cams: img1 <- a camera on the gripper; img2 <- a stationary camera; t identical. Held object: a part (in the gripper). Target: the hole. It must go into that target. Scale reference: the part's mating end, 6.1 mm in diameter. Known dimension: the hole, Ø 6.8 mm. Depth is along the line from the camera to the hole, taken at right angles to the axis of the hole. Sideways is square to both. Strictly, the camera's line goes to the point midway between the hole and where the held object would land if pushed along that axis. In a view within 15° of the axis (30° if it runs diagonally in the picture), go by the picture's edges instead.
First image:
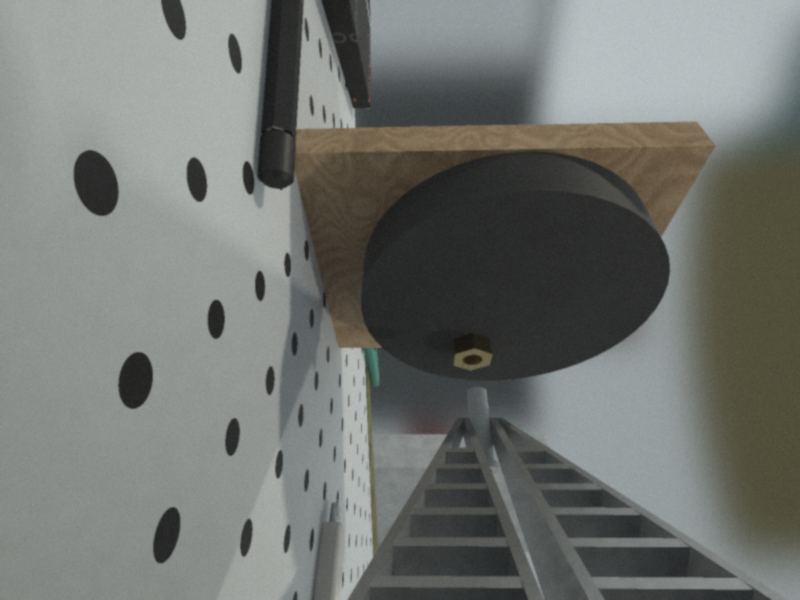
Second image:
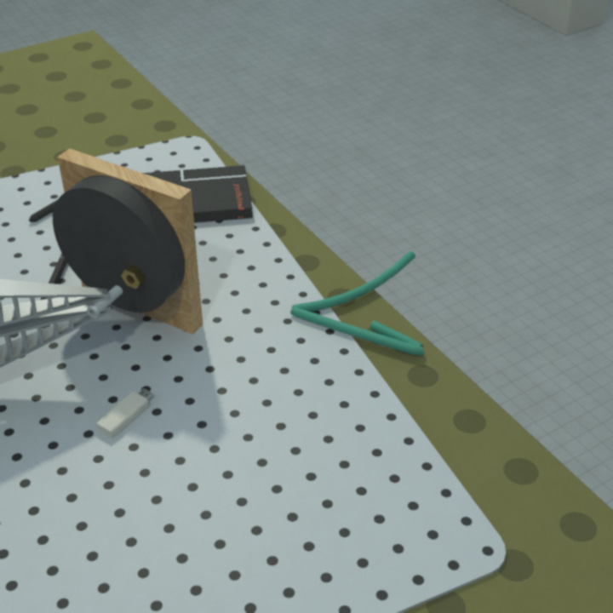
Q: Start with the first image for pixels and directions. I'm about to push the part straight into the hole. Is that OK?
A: Yes. It's lined up and straight, so push it straight in.
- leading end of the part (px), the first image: (476, 391)
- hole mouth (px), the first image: (472, 359)
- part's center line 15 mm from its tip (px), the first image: (481, 437)
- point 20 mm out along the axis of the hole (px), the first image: (478, 416)
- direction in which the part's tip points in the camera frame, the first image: [0.01, -0.78, 0.63]
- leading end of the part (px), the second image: (118, 289)
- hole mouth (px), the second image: (130, 279)
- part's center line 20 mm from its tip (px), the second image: (97, 308)
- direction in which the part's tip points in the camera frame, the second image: [0.50, -0.56, 0.66]
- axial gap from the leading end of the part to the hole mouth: 11.7 mm
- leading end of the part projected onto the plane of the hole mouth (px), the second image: (130, 279)
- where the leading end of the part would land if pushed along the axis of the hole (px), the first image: (473, 359)
